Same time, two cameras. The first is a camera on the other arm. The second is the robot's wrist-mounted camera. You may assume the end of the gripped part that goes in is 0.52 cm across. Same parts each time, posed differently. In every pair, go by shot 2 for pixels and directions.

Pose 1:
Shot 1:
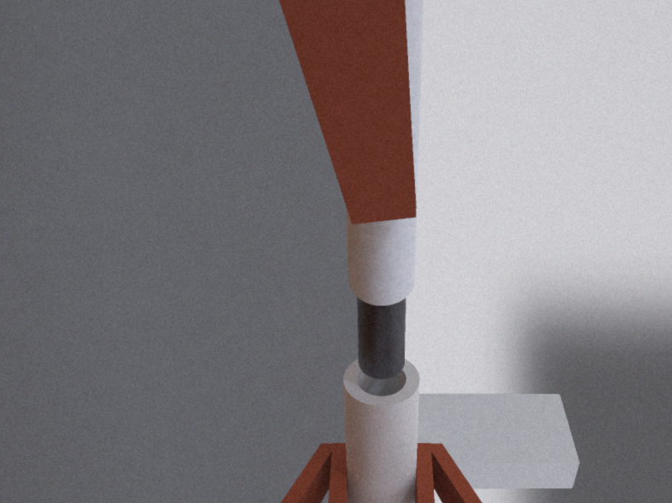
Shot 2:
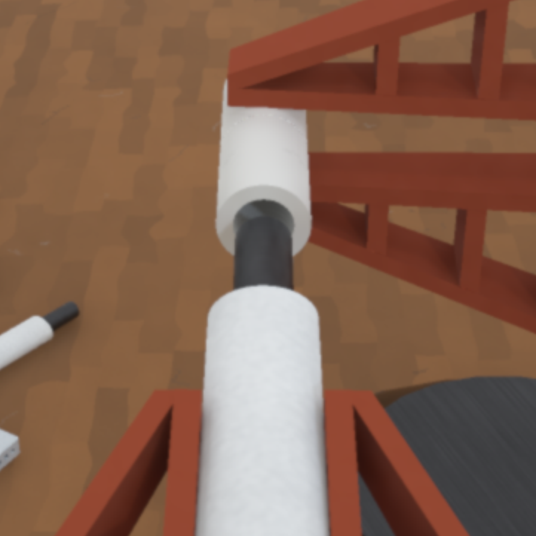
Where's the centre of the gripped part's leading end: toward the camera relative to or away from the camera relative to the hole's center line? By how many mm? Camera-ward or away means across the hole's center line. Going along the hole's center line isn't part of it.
0.0 mm
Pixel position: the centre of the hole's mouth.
(263, 225)

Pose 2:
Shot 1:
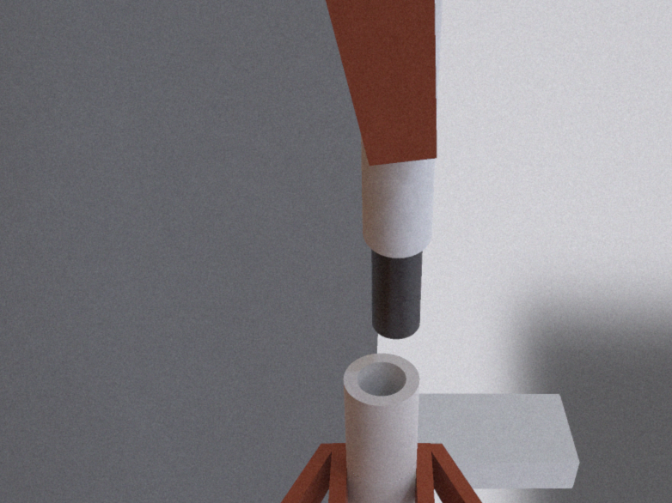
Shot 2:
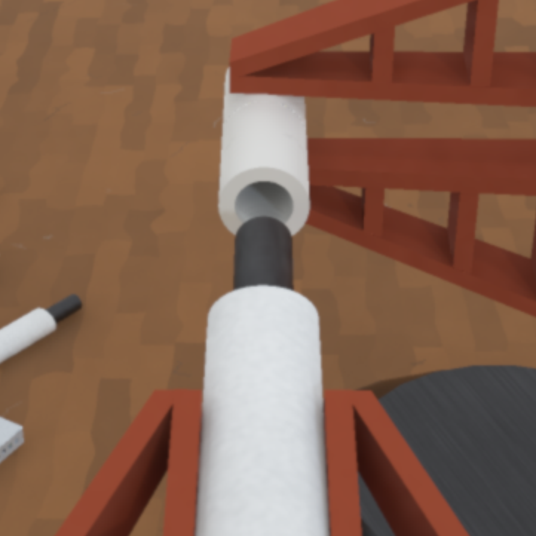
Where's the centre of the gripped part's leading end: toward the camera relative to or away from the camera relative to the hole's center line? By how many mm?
1.6 mm toward
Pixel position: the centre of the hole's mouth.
(264, 206)

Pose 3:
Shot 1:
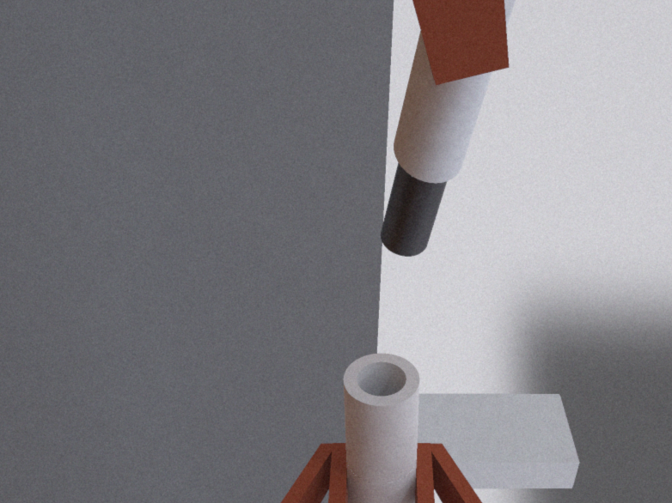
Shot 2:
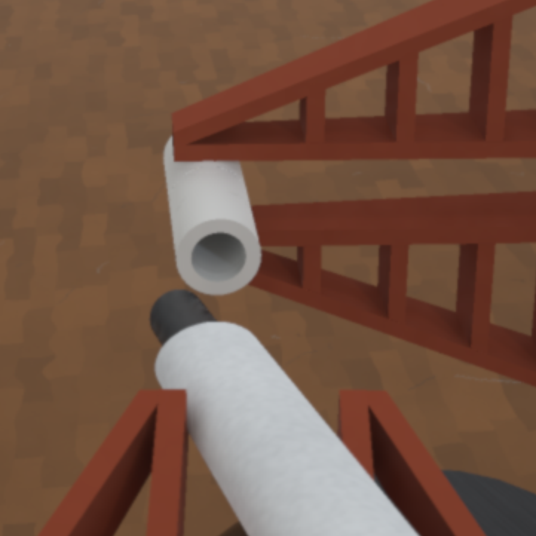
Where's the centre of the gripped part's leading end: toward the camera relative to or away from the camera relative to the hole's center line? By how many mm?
3.0 mm toward
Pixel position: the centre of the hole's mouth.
(218, 257)

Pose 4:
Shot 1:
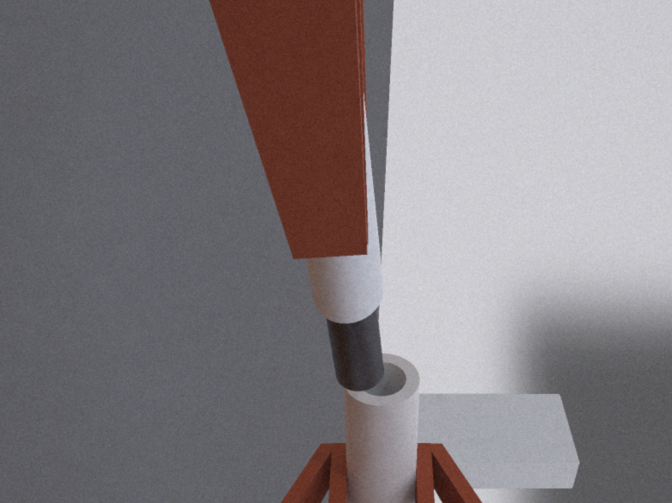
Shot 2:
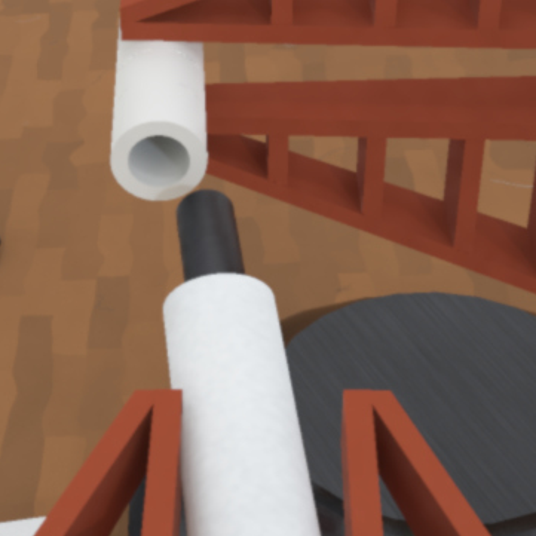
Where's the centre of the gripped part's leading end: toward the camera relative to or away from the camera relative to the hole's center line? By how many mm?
2.3 mm away
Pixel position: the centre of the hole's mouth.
(158, 161)

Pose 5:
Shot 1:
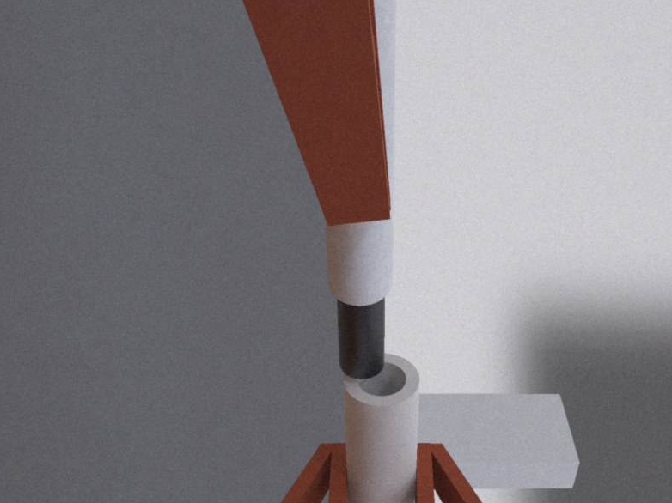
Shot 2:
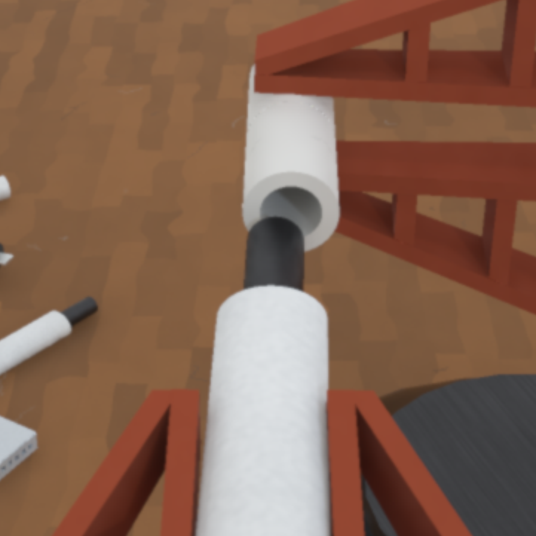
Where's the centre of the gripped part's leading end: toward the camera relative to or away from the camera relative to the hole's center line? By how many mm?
2.2 mm away
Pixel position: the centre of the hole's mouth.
(291, 213)
